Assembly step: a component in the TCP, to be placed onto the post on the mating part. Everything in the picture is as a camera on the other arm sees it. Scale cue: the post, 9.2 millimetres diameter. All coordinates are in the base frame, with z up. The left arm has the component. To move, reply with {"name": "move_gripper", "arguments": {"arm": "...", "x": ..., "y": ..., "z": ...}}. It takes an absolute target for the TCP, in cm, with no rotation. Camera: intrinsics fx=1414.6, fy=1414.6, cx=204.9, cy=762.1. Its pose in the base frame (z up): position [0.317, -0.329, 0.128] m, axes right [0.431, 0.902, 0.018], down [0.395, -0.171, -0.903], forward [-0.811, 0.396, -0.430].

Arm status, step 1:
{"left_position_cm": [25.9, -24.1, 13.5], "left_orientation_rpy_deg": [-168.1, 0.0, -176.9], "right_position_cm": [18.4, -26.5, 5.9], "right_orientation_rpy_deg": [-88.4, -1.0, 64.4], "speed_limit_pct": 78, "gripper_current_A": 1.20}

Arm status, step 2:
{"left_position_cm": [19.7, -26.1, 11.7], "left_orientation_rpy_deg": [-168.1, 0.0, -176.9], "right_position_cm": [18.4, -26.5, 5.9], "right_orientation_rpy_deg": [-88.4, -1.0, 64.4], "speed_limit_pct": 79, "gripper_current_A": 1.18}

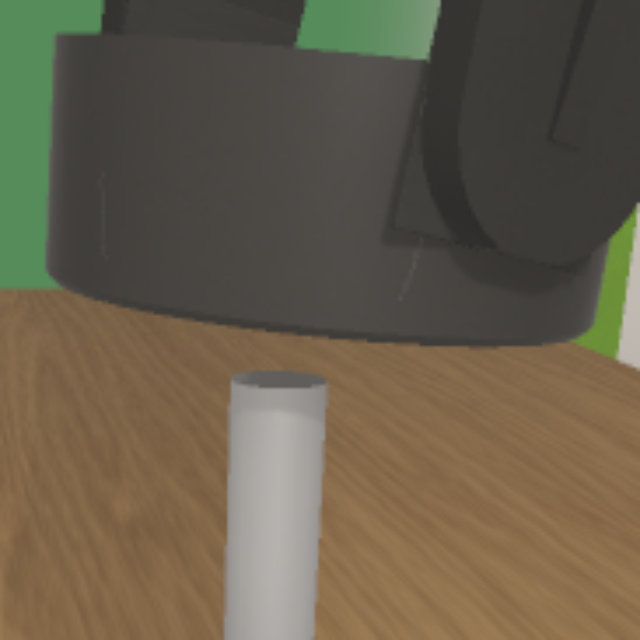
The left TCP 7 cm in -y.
{"name": "move_gripper", "arguments": {"arm": "left", "x": 19.7, "y": -33.1, "z": 11.7}}
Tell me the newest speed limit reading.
79%
